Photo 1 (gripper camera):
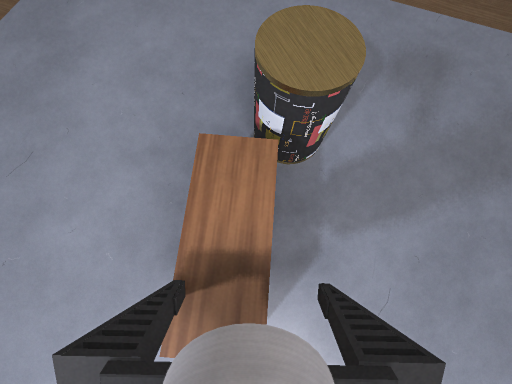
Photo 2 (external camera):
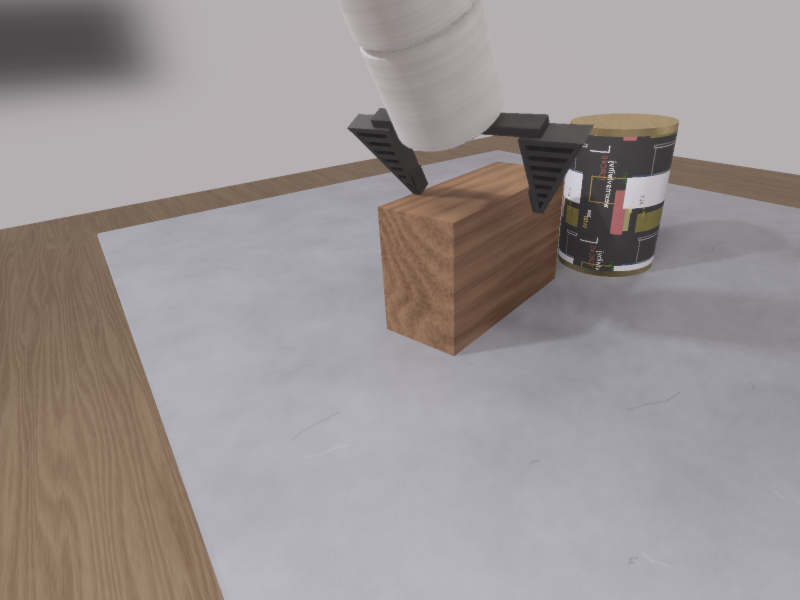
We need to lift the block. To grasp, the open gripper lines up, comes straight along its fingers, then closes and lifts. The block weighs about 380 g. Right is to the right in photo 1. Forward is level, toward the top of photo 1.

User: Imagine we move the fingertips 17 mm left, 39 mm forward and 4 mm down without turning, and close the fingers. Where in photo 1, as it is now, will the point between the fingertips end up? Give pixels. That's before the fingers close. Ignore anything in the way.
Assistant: [225, 221]

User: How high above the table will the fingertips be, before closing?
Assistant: 84 mm

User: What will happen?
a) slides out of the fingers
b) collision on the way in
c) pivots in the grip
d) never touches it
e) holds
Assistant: e
